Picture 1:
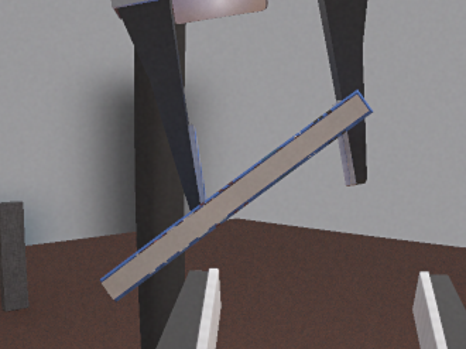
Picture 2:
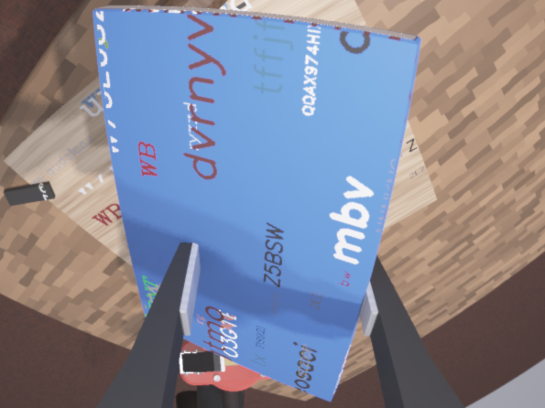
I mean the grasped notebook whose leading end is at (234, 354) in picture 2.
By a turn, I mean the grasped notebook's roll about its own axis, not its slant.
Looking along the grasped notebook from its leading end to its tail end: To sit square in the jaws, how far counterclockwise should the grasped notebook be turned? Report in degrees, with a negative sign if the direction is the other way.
-26.7
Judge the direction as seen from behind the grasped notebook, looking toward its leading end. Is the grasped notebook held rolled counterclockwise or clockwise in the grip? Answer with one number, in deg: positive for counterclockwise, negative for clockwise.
-26.7
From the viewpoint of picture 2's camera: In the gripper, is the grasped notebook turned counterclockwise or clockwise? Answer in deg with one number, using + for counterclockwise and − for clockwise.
-26.7
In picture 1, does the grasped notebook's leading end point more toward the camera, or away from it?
Toward
